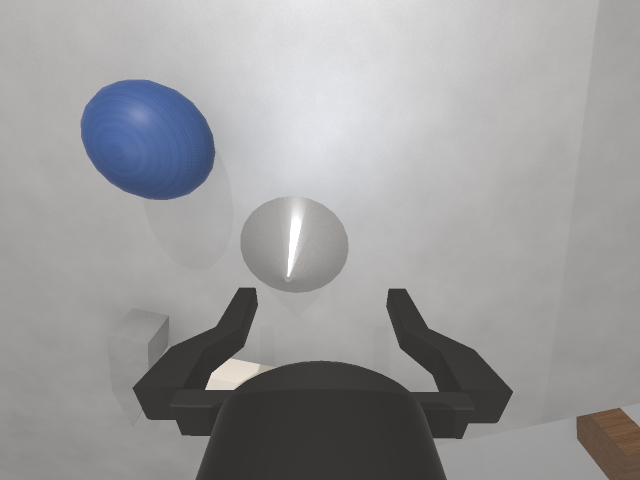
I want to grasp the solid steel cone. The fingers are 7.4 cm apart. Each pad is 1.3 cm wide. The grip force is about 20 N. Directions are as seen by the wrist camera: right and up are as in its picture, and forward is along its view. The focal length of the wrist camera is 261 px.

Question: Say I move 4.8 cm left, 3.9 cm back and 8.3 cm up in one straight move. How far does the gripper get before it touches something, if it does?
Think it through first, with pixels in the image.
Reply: Path of the gripper's tip: (322, 297) to (208, 118)
Height above the table: 4.1 cm to 4.1 cm
After 6.1 cm, a finger hits the ball at (165, 193).
Answer: About 6.1 cm

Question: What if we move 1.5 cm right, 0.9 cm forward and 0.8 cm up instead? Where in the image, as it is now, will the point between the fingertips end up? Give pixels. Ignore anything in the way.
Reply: (347, 280)

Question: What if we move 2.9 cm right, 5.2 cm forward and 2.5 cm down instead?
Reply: (358, 315)

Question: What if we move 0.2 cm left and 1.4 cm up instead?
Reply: (318, 272)
